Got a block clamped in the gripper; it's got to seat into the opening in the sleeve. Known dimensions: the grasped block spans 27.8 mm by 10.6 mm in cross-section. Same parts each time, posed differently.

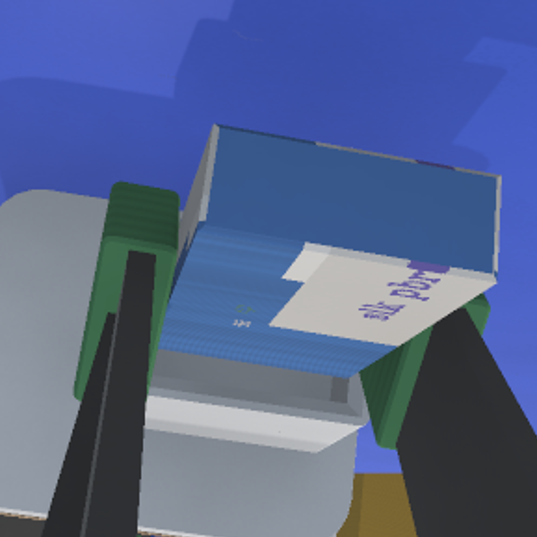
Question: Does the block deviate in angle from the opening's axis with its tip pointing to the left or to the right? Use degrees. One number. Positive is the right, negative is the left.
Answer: -3
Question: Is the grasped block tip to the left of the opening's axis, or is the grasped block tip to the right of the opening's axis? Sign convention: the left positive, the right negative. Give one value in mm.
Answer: 0.1
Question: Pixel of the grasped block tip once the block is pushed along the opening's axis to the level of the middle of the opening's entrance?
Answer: (248, 336)

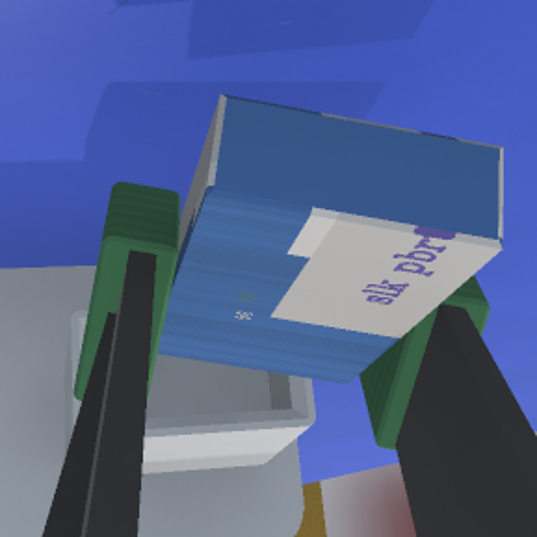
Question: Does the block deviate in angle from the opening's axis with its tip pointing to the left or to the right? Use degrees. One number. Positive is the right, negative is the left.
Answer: 0
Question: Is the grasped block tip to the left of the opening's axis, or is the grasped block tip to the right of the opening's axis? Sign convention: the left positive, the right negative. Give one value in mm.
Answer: -5.4
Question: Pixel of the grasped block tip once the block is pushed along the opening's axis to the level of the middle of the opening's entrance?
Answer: (227, 369)

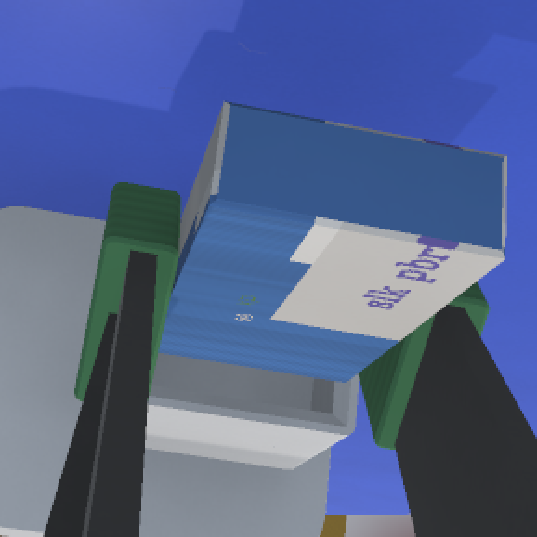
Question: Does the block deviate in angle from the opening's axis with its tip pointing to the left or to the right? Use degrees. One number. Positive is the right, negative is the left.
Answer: 0
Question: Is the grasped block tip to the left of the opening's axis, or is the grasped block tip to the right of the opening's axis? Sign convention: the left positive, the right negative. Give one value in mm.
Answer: 0.0
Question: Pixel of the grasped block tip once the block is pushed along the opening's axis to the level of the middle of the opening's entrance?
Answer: (238, 348)

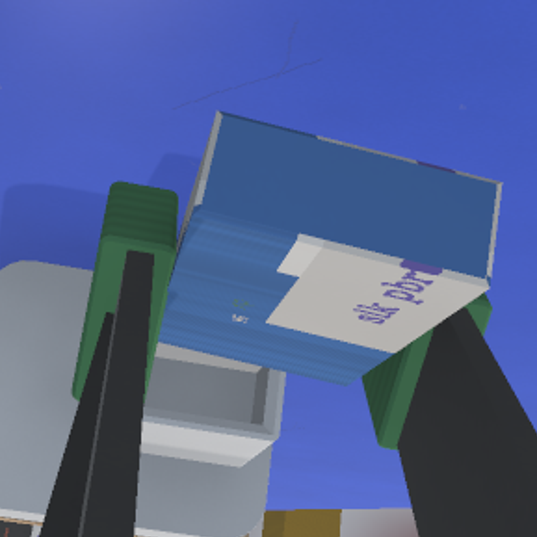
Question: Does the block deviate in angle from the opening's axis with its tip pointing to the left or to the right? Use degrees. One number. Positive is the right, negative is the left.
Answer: 2
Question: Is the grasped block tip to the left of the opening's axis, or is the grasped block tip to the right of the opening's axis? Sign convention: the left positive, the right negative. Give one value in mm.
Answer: 0.3
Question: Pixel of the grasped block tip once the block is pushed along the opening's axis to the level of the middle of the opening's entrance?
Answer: (190, 414)

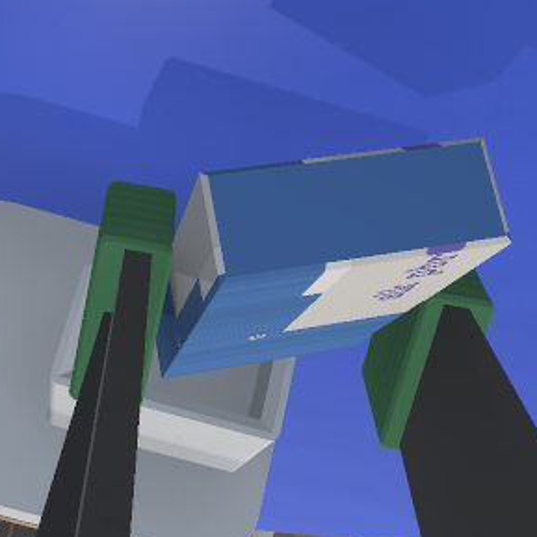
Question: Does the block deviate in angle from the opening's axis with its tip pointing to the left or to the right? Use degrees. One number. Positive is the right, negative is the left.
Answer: 1
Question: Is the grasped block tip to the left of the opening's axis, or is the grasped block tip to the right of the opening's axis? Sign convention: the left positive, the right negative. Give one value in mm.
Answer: -7.1
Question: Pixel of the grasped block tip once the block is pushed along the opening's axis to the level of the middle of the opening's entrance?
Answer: (223, 365)

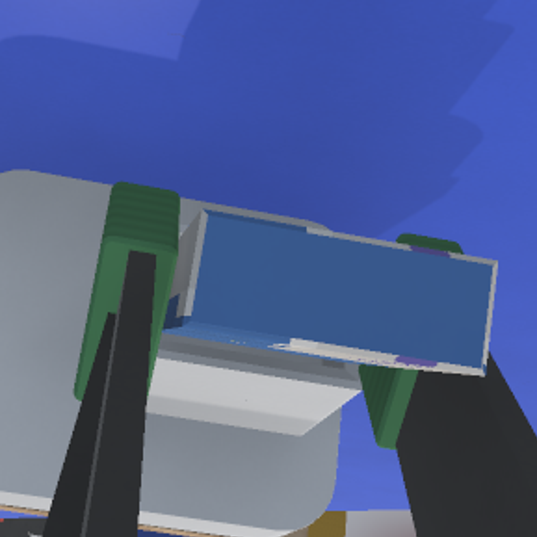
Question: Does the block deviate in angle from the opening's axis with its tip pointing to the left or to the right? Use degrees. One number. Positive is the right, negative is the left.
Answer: 2
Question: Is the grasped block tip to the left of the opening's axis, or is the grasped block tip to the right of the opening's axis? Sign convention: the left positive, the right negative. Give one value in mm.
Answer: -0.3
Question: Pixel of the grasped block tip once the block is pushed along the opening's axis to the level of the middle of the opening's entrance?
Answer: (250, 317)

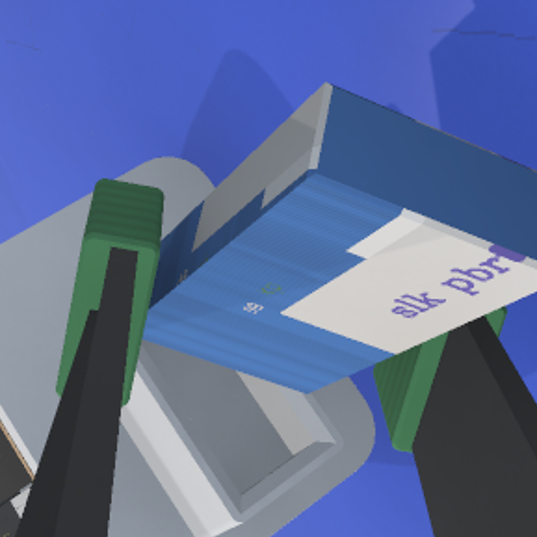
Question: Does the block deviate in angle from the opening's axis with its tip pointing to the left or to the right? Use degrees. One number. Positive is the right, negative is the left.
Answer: -13
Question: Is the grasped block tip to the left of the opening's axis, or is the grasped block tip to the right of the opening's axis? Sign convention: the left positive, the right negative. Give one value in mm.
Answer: 2.3
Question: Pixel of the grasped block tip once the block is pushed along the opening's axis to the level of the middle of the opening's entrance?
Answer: (207, 353)

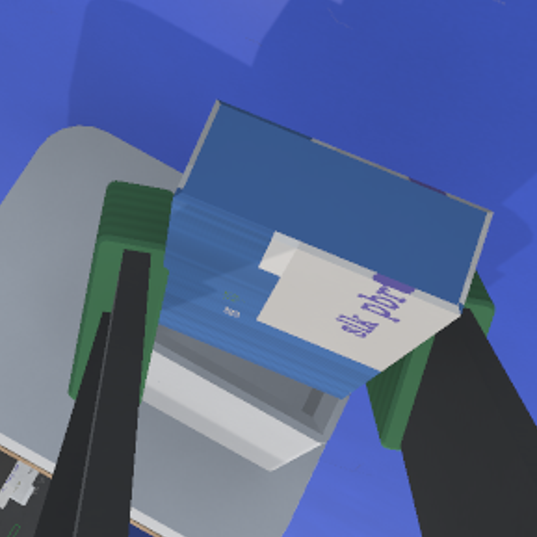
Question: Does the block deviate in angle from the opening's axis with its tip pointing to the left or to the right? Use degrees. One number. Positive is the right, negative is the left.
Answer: 3
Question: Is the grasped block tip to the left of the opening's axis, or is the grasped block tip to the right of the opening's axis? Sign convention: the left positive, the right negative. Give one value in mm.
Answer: -2.1
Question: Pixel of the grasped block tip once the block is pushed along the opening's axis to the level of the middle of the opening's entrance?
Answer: (255, 333)
